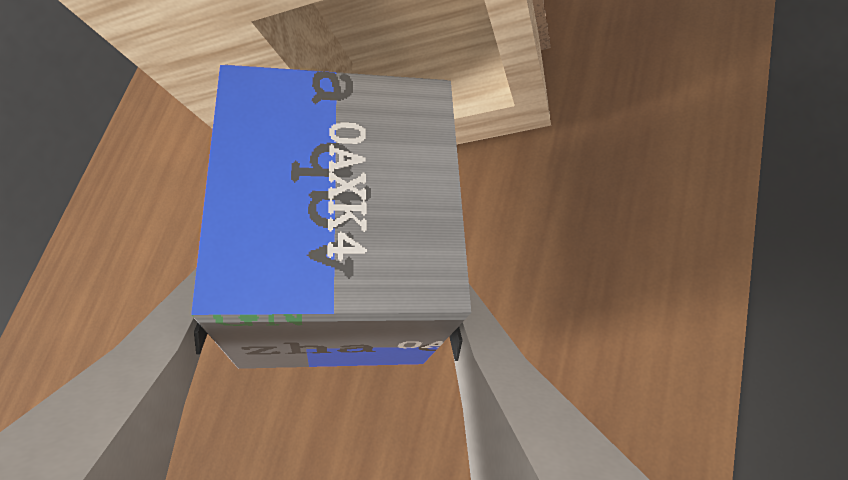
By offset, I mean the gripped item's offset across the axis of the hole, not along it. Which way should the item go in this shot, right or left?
It should go right.
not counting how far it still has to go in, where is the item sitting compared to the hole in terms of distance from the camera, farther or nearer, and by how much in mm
farther, 2 mm
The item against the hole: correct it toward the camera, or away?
toward the camera
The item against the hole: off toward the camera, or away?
away
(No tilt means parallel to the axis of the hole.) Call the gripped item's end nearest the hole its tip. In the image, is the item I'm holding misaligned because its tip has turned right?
No
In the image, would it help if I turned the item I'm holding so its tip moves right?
Yes
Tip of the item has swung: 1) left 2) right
1
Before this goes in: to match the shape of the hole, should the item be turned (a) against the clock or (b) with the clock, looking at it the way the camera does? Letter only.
a
